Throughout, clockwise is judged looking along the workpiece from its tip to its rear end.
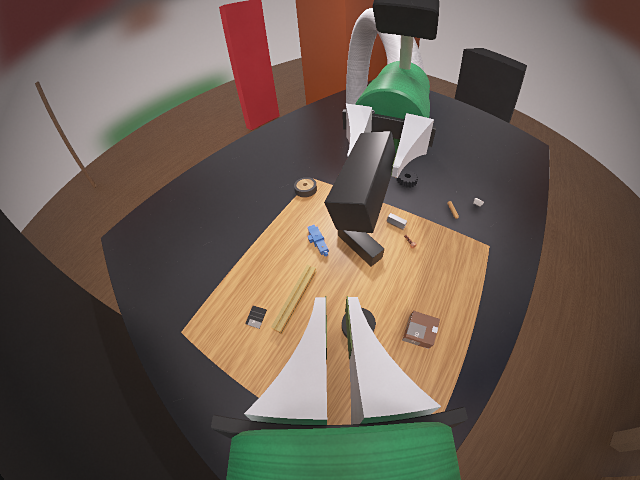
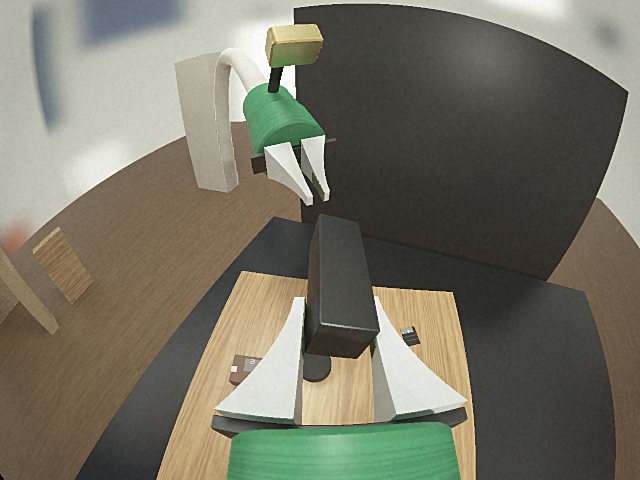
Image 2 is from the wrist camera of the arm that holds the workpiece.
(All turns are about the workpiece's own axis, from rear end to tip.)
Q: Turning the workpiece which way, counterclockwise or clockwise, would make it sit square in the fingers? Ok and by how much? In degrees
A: clockwise, 15°
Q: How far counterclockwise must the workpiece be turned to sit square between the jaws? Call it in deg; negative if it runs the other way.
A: -15
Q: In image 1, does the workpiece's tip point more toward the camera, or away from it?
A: toward
